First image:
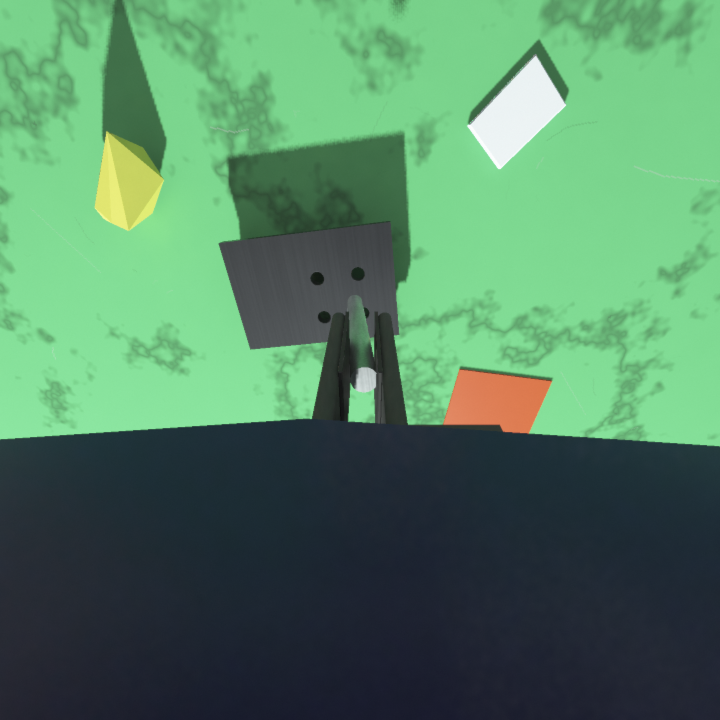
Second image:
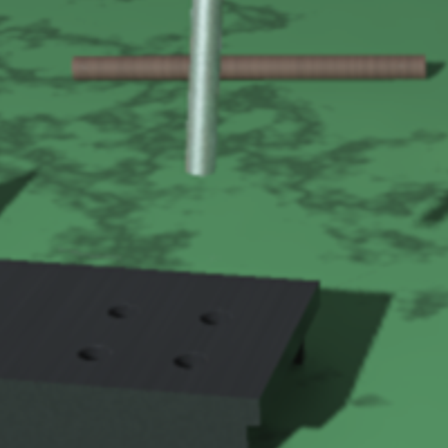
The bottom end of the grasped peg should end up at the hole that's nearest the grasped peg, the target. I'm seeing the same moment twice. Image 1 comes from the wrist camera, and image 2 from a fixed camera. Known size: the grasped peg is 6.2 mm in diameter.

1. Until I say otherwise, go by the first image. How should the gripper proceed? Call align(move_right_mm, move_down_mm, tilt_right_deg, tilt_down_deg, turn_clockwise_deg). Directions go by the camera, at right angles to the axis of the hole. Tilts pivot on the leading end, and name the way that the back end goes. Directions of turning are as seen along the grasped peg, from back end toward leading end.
align(-0.1, -3.5, -5, 4, 0)
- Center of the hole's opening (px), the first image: (357, 274)
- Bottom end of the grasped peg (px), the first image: (354, 302)
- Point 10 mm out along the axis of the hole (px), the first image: (357, 278)
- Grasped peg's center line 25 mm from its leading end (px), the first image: (356, 319)
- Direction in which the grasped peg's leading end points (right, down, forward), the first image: [-0.06, -0.40, 0.92]
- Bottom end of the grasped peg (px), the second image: (200, 170)
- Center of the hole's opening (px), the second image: (215, 317)
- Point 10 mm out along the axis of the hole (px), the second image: (213, 275)
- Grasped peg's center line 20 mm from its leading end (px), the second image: (204, 76)
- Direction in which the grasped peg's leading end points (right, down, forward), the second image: [-0.09, 0.88, 0.47]
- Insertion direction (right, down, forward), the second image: [0.01, 0.86, 0.51]
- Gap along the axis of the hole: 35.3 mm
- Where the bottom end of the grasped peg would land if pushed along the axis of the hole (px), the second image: (210, 324)
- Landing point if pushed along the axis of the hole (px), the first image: (358, 281)
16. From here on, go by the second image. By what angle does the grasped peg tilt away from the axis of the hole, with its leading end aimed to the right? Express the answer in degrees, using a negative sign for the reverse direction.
-6
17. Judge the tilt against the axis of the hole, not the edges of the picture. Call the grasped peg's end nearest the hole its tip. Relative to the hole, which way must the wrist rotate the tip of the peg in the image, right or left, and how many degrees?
Right, 6 degrees
